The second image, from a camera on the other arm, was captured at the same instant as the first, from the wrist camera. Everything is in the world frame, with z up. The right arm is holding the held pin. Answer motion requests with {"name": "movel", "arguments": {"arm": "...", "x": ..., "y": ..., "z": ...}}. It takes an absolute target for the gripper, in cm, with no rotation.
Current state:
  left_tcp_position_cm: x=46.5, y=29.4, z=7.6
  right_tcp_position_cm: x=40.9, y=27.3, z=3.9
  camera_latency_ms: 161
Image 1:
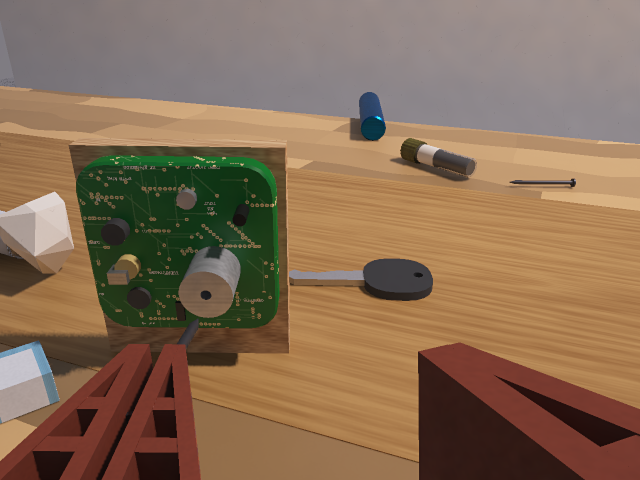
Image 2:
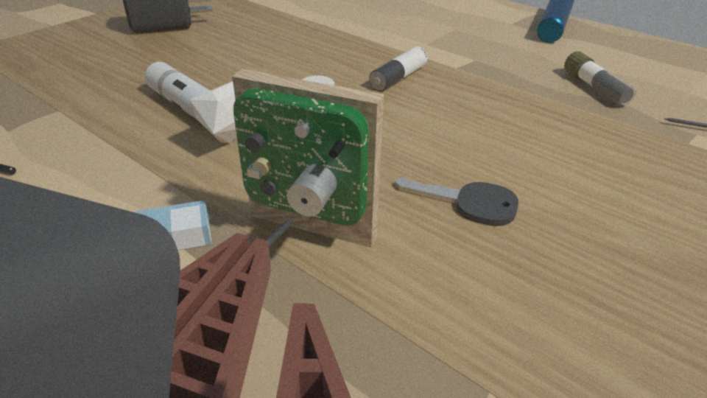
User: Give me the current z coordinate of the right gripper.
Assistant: 3.9
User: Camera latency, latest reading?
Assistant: 161 ms
